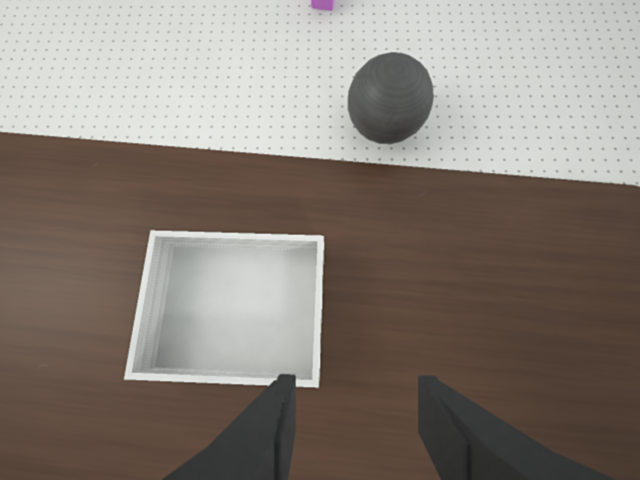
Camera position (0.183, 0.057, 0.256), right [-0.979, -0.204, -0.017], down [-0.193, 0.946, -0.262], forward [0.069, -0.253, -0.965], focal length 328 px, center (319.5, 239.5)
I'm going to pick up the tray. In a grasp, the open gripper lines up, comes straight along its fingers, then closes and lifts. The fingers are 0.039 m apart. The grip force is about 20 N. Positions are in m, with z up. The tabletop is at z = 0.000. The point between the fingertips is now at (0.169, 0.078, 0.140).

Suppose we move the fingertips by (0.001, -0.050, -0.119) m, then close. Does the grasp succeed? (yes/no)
no
